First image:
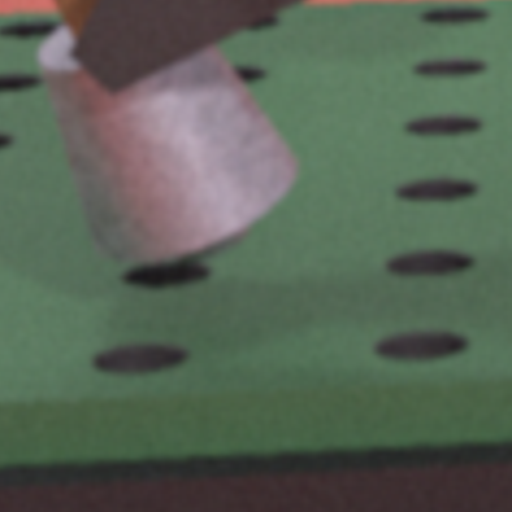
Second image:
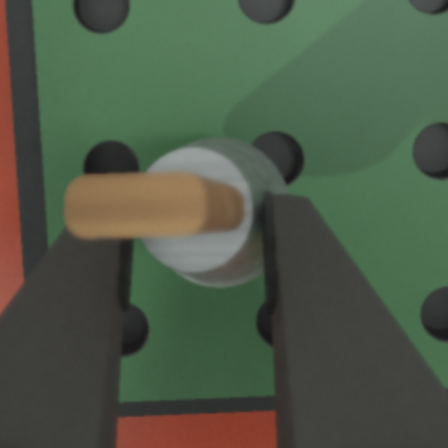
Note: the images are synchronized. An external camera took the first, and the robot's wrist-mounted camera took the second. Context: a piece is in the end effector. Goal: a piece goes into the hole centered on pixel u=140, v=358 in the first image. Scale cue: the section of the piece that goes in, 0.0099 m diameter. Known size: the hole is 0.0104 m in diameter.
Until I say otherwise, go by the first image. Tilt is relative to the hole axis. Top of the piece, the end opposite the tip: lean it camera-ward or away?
Away

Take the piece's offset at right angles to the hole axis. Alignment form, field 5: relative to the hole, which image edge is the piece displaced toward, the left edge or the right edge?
Right edge

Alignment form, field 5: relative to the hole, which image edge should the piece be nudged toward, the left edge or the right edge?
Left edge

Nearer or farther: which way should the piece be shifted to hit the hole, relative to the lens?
Nearer

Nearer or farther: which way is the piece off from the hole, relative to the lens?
Farther

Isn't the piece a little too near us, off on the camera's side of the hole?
No

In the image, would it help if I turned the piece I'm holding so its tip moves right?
No
